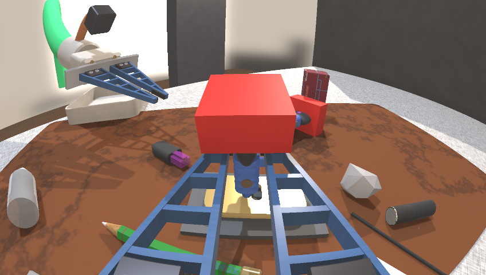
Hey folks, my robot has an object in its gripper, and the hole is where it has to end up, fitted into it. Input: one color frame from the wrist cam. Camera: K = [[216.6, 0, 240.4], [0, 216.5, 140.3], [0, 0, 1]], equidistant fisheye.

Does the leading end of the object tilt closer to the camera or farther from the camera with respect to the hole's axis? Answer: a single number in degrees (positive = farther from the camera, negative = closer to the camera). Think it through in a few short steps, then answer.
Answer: If it were straight, the object would be seen about 50° from end-on
It's seen about 39° from end-on
Its tail end leans 50 - 39 = 11° closer to the camera, so its leading end points farther from the camera
Answer: +11
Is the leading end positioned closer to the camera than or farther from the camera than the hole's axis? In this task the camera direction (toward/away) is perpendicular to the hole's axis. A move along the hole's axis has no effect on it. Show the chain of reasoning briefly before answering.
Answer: Leading end at [246, 188], hole at [256, 191]
Gap along the axis ≈ 6.2 mm
Pushed straight in, it lands at [246, 195]
Its miss has a component of 4.5 px closer to the camera
Scale that way ≈ 0.96 px/mm
Offset = 4.5 / 0.96 = 4.7 mm
Answer: Closer
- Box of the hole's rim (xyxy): [251, 183, 262, 200]
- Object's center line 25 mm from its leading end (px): [246, 161]
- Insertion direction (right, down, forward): [-0.03, 0.88, 0.47]
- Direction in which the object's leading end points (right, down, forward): [0.03, 0.79, 0.62]
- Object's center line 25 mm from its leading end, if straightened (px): [248, 156]
